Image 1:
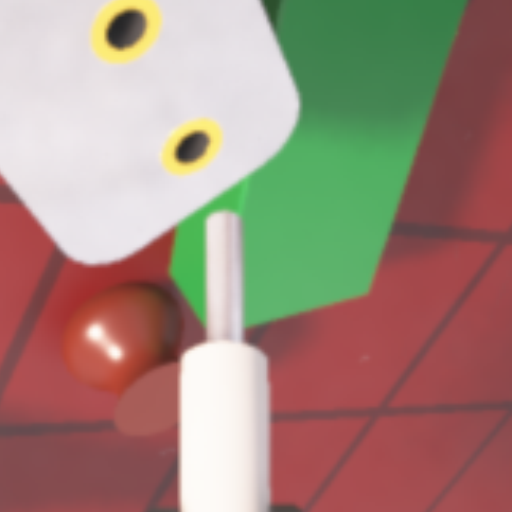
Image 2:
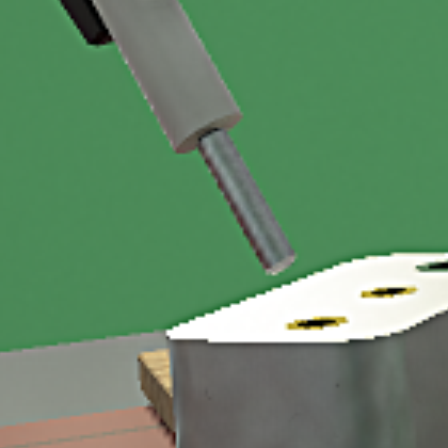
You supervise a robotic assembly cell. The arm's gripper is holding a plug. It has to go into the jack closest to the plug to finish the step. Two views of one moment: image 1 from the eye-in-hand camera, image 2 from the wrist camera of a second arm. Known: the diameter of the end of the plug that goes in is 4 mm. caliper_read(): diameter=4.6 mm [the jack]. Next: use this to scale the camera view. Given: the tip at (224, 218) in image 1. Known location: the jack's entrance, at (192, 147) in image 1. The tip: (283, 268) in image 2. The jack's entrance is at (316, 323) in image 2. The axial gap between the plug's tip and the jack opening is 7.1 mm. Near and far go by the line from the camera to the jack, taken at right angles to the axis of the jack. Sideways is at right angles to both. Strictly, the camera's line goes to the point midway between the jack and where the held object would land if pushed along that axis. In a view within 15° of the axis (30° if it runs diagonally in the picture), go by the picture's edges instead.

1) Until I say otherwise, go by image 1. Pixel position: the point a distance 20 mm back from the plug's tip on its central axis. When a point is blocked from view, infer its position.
(225, 380)

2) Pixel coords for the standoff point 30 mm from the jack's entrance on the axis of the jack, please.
(328, 341)

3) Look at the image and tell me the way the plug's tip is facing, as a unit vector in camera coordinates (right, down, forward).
[-0.02, -0.94, 0.34]

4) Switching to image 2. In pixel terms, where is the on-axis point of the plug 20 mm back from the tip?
(200, 119)

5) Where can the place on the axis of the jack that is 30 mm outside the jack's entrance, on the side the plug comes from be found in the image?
(293, 65)

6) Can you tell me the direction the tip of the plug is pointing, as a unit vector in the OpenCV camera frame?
[0.50, 0.82, -0.27]

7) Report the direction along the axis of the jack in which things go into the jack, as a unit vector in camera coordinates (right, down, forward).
[0.09, 0.99, -0.05]

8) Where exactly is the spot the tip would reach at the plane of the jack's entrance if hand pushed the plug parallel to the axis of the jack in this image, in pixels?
(289, 331)

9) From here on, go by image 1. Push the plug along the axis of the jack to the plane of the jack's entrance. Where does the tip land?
(195, 176)

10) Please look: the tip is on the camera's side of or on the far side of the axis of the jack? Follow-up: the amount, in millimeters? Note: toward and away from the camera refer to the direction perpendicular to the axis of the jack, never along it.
4.0 mm to the far side

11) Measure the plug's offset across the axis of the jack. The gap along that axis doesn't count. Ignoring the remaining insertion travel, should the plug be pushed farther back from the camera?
No.

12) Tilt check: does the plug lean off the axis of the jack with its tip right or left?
right

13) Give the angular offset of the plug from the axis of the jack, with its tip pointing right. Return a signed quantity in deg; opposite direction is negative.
29

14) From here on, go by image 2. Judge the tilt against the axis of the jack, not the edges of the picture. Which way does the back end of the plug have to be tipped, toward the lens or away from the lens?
Toward the lens

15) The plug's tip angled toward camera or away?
toward
